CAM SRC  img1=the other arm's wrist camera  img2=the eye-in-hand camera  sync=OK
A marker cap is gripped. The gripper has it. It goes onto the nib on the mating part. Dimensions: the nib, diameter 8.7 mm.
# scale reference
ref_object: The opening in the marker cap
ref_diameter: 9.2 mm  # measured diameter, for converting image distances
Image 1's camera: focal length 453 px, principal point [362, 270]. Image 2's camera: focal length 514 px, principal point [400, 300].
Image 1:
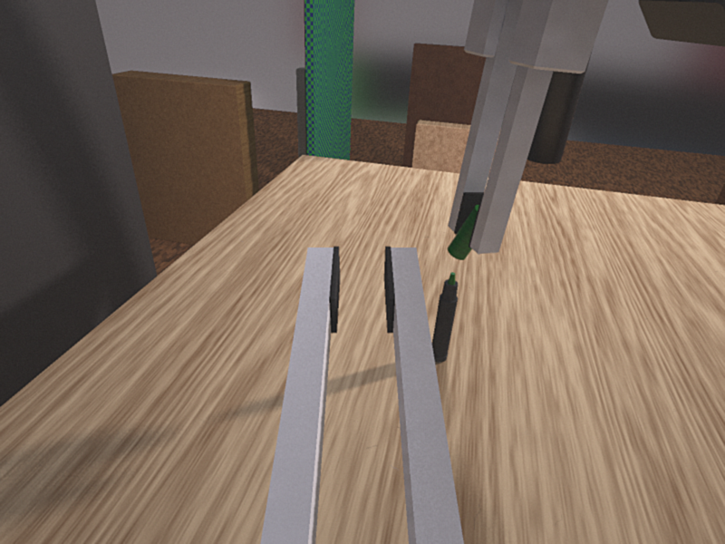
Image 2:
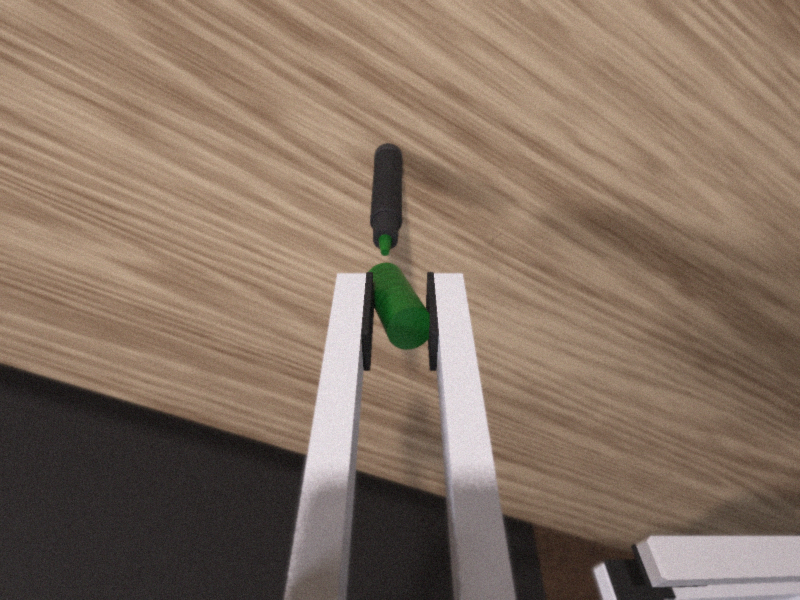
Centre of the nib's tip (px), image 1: [452, 273]
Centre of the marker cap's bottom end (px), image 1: [456, 253]
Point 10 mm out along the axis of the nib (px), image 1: [455, 257]
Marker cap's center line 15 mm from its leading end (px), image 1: [470, 232]
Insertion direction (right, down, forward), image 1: [-0.05, 0.85, 0.52]
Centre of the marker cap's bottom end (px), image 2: [384, 280]
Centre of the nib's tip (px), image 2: [384, 252]
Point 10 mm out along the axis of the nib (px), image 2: [384, 273]
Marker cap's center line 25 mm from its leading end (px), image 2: [406, 321]
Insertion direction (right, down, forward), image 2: [0.00, -0.68, 0.73]
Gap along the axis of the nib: 12.9 mm
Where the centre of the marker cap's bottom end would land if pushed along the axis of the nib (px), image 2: [385, 253]
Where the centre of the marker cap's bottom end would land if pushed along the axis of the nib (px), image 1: [452, 273]
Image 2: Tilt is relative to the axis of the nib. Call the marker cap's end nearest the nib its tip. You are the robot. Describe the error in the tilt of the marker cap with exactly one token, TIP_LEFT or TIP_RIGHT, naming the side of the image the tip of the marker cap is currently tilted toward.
TIP_LEFT
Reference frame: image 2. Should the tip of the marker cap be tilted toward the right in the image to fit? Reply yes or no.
yes
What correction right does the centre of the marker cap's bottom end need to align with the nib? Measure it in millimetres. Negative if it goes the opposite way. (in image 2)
0.0
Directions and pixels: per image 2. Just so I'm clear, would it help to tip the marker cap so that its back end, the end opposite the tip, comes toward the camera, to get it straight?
No
